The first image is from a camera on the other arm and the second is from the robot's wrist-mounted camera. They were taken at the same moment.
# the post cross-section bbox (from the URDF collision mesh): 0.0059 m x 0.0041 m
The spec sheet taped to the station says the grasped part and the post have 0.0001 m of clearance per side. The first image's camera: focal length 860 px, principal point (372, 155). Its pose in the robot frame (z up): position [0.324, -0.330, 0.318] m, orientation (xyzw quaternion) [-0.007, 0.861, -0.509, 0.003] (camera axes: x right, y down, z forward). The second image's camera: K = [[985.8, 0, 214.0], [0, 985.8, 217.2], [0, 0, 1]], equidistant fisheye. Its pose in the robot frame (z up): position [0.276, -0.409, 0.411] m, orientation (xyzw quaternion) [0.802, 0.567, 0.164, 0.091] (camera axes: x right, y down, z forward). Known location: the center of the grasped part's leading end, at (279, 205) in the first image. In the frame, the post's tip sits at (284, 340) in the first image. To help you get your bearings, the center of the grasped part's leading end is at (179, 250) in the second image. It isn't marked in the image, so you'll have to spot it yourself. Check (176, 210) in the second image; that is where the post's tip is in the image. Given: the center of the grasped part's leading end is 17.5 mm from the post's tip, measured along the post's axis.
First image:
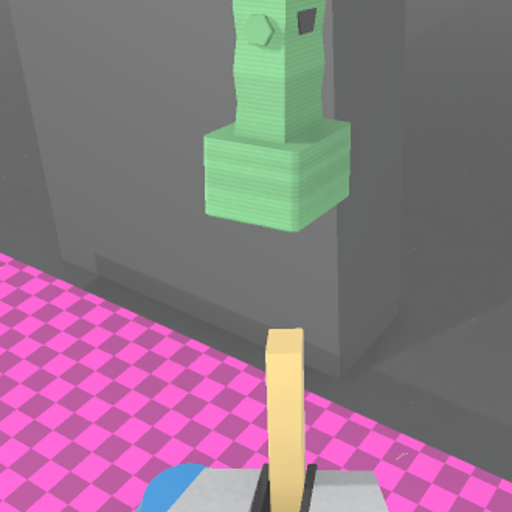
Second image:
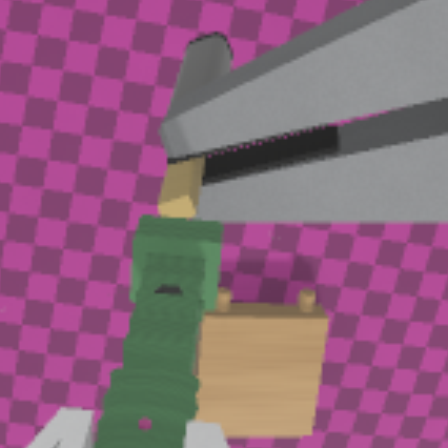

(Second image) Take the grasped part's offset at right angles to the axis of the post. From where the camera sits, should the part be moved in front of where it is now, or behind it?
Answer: behind

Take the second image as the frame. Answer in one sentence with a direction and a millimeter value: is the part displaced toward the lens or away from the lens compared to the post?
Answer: It is displaced 1.0 mm toward the lens.

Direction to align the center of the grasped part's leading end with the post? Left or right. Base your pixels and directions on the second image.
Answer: left

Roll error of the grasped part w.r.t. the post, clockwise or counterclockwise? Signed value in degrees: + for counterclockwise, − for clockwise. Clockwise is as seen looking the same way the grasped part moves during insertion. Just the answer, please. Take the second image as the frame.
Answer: -26

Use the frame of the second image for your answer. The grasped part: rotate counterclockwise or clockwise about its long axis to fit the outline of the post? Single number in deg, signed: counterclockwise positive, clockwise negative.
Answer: 26

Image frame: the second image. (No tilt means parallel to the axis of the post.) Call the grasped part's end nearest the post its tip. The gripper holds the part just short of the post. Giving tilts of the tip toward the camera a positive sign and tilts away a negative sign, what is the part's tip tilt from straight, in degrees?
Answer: -2°

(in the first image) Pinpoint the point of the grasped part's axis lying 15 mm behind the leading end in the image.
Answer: (280, 70)

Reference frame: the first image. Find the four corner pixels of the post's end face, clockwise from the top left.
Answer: (269, 328), (303, 328), (301, 353), (265, 353)

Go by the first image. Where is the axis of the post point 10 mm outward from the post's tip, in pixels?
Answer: (282, 262)

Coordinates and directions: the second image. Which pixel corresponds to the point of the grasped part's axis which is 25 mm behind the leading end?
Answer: (165, 324)

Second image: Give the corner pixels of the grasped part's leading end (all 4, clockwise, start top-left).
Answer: (140, 213), (224, 221), (217, 286), (136, 278)

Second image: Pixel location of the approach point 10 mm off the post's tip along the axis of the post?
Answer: (171, 234)

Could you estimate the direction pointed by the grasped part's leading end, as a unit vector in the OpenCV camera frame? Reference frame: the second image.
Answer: [0.04, -0.37, 0.93]

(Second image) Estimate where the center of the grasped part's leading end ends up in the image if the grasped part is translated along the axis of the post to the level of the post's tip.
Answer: (187, 207)

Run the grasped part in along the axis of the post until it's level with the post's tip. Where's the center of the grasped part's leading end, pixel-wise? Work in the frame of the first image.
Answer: (283, 348)
